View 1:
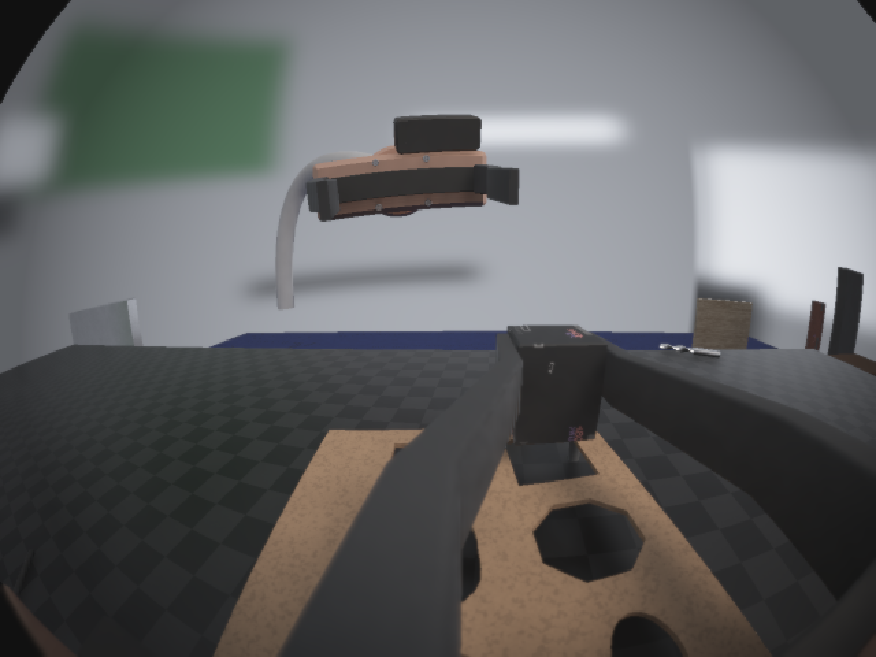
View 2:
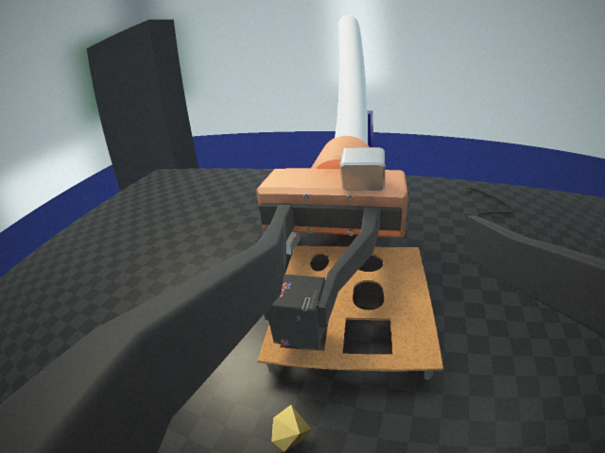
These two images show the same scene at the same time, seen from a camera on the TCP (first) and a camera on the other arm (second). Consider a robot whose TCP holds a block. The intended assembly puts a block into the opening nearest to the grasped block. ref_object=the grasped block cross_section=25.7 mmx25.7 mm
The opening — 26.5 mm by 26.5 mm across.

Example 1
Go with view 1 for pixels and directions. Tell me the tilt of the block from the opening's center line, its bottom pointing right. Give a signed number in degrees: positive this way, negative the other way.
0
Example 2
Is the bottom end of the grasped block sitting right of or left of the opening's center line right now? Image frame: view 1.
left
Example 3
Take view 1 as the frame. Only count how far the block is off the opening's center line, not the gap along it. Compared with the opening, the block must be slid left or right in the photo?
Right
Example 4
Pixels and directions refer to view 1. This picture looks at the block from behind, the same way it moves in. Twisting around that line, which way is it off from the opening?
Clockwise.
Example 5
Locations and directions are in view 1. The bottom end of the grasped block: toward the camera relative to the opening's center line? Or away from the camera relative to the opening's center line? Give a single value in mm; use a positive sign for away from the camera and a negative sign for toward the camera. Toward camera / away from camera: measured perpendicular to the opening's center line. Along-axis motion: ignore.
6.0
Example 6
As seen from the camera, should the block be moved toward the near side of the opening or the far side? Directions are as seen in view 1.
near
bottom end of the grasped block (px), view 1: [546, 424]
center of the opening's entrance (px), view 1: [548, 456]
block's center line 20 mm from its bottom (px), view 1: [551, 368]
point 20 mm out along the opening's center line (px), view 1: [554, 403]
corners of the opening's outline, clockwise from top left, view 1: [503, 440], [571, 433], [599, 474], [518, 485]
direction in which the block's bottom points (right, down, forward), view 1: [0.02, 0.97, 0.25]
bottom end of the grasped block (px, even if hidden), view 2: [301, 330]
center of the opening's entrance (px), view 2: [305, 332]
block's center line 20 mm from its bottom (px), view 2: [298, 306]
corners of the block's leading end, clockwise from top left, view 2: [287, 313], [326, 317], [318, 349], [275, 343]
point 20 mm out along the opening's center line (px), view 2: [302, 310]
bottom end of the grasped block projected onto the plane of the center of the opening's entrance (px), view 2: [302, 340]
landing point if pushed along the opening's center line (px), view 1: [544, 447]
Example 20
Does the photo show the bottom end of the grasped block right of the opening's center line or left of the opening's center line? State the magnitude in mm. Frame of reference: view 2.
2.0 mm left
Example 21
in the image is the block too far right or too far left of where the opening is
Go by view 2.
too far left
